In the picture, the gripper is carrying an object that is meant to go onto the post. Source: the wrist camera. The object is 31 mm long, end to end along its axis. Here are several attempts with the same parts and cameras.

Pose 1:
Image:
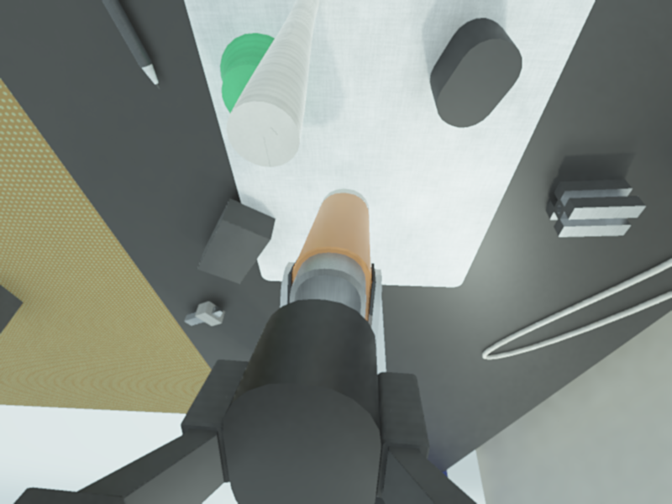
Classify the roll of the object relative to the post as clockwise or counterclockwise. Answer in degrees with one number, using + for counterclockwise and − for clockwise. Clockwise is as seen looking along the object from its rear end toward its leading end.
0
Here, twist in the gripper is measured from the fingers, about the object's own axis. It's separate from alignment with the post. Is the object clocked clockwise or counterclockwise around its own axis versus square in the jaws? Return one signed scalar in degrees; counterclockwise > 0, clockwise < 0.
0
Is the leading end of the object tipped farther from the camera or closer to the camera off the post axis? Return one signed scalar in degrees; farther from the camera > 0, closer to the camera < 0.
0
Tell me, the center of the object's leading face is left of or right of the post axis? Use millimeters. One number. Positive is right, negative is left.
0
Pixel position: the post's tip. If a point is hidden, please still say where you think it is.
(327, 320)

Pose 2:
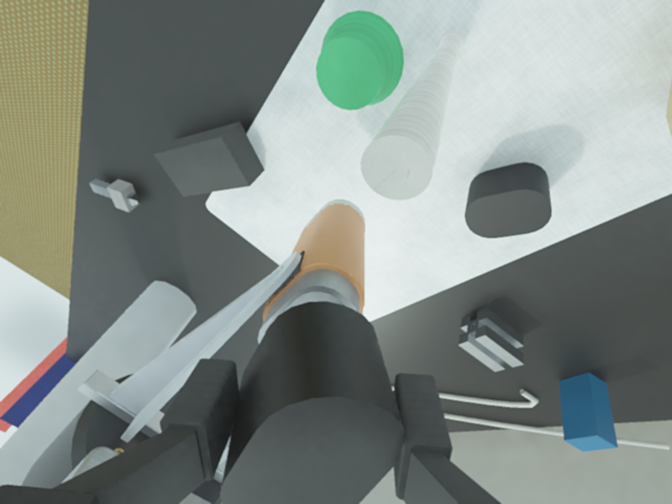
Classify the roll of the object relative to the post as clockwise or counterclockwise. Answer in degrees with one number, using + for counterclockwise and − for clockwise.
14
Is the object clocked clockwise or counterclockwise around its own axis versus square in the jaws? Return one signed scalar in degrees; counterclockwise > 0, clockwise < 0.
-27
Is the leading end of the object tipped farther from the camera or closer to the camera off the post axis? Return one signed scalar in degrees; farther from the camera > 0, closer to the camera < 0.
-2
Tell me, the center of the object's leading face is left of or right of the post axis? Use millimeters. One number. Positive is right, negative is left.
3
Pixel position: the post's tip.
(307, 332)

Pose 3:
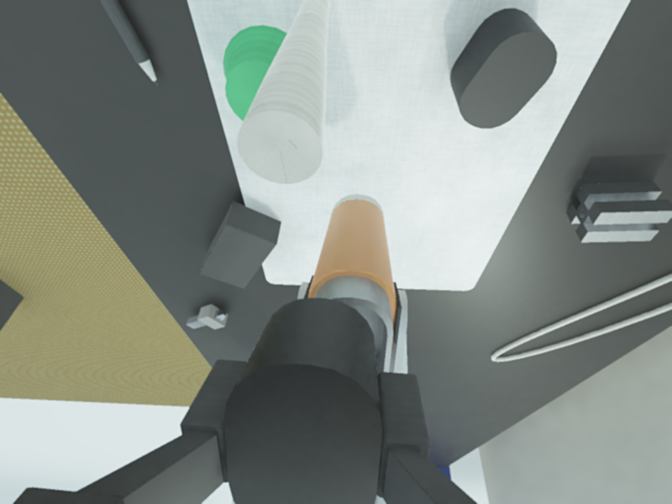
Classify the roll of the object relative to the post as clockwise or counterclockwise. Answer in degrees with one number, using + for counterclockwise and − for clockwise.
0
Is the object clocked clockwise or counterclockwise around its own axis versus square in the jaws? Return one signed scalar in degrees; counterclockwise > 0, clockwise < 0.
0
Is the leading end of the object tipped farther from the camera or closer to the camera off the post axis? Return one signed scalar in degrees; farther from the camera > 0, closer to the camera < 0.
7
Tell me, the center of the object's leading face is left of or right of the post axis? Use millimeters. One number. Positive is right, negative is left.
-9
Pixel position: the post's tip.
(348, 352)

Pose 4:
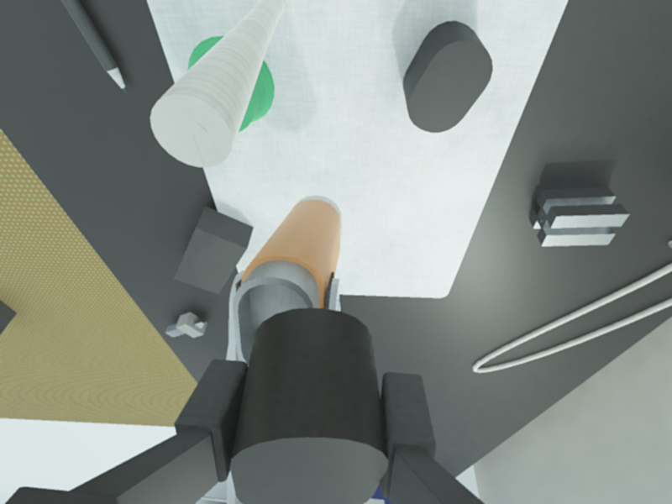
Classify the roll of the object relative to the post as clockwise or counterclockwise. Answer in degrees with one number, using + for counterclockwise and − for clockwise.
-5
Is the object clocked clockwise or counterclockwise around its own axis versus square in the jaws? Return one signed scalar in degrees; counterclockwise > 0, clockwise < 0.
-6
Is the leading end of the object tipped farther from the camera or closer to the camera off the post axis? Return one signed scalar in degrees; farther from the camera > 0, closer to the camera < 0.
-16
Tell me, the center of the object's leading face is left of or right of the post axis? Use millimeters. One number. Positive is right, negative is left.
14
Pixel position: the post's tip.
(274, 333)

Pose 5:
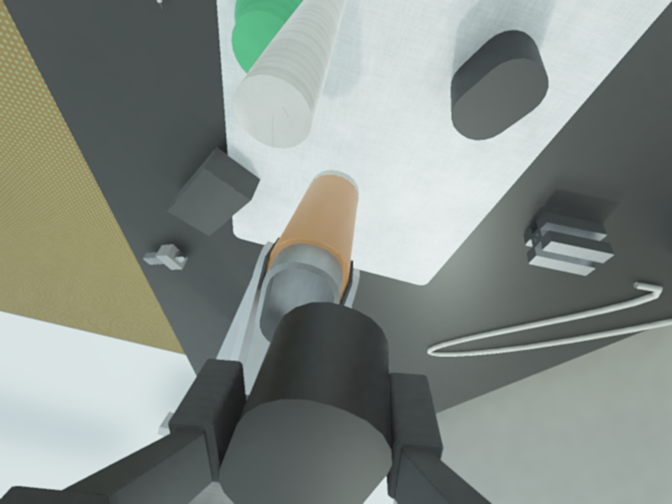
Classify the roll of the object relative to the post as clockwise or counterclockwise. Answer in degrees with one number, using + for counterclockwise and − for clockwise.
-6
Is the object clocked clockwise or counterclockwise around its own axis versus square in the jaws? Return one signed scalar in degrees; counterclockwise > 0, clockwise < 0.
-20
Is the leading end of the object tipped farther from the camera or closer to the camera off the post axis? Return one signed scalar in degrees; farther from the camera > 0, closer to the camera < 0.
0
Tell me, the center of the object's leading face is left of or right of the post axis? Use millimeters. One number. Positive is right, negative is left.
12
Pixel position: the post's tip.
(295, 312)

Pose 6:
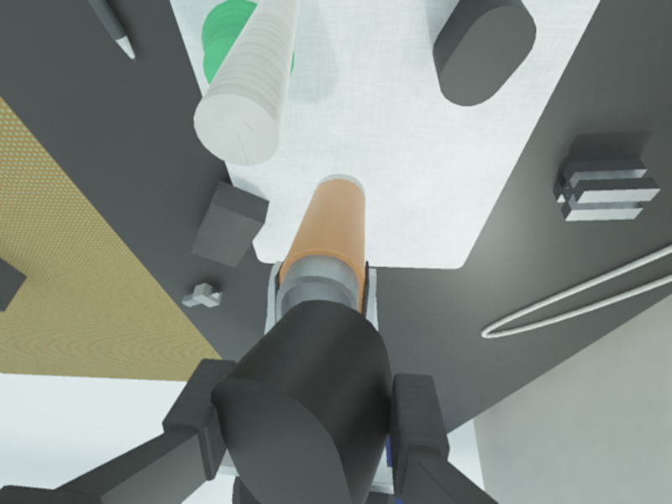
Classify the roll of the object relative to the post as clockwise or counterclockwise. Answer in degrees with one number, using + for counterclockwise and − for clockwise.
14
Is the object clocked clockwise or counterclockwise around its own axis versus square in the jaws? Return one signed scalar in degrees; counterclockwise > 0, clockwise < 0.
14
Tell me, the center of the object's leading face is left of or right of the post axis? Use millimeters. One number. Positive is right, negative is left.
9
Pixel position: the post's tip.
(316, 328)

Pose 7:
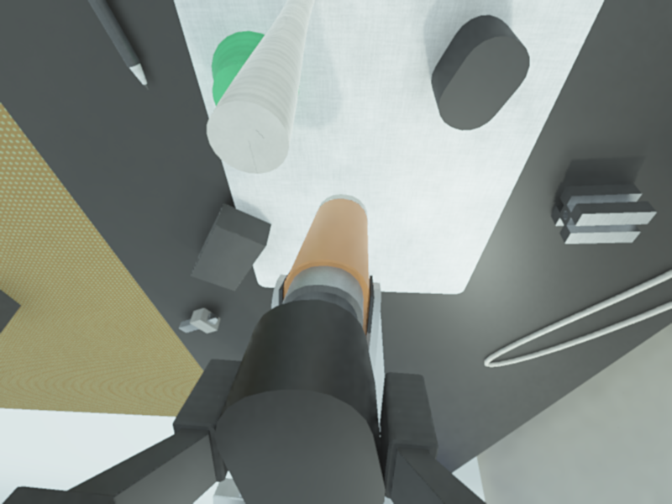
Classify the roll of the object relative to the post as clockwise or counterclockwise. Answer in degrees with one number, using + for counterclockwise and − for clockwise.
13
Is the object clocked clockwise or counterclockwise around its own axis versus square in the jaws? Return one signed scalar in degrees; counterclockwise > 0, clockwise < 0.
13
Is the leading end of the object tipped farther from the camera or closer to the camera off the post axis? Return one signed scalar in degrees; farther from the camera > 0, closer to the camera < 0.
-2
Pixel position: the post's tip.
(321, 340)

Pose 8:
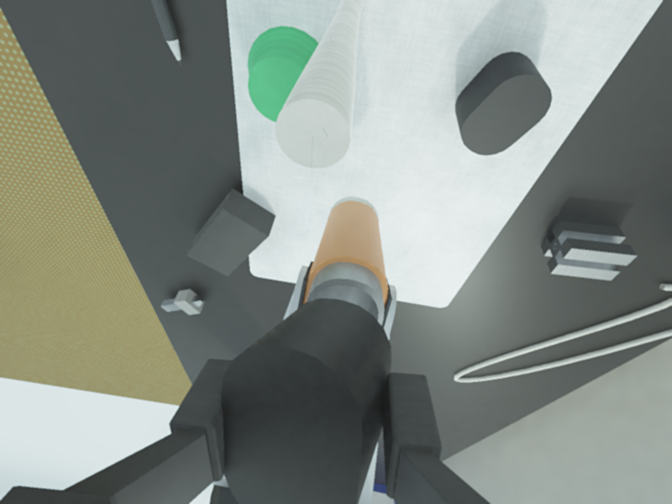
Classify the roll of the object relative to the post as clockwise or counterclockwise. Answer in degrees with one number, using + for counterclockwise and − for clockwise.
9
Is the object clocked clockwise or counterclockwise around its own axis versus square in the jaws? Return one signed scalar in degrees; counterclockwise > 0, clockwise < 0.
-1
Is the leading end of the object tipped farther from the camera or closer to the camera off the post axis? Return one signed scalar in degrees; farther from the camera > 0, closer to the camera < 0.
9
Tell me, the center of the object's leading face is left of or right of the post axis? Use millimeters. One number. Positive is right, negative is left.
0
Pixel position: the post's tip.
(340, 331)
